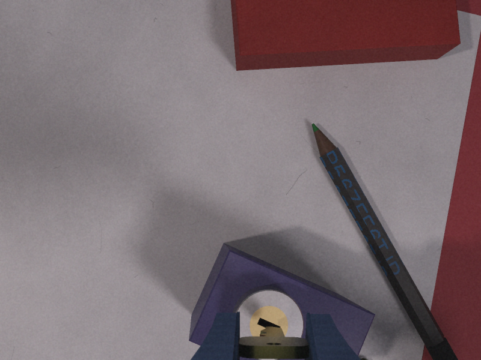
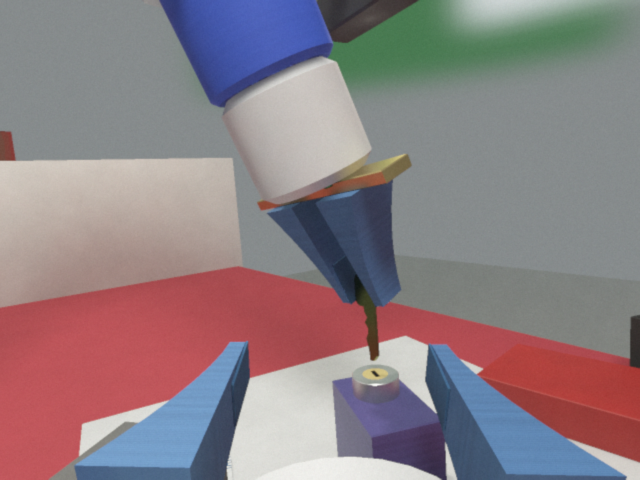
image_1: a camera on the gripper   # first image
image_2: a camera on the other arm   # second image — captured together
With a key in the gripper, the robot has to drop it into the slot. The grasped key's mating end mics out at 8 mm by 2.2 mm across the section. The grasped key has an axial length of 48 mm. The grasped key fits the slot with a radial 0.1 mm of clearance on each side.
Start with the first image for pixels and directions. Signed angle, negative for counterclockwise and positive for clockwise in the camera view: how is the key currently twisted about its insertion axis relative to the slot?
-23°
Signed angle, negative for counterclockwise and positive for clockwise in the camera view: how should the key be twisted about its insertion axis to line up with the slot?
23°
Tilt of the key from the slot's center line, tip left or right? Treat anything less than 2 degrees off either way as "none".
Right
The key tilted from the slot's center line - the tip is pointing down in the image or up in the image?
Down
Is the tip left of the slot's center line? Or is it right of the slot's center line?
Left
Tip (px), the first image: (269, 330)
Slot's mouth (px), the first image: (268, 325)
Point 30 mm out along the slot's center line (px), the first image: (281, 344)
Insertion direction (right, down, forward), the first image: [-0.08, 0.06, 0.99]
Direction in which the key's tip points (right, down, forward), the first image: [0.02, 0.15, 0.99]
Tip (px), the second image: (373, 360)
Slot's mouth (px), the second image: (375, 373)
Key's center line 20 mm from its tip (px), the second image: (370, 323)
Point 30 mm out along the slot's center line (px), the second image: (372, 320)
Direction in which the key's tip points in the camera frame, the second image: [0.07, 1.00, -0.01]
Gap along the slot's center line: 8 mm
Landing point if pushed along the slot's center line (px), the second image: (374, 373)
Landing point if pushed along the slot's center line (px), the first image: (266, 325)
